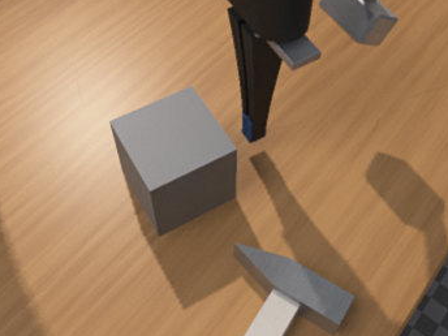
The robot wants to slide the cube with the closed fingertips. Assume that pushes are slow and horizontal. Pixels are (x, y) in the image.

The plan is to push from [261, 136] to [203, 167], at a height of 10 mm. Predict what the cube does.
It slides along with almost no turn.
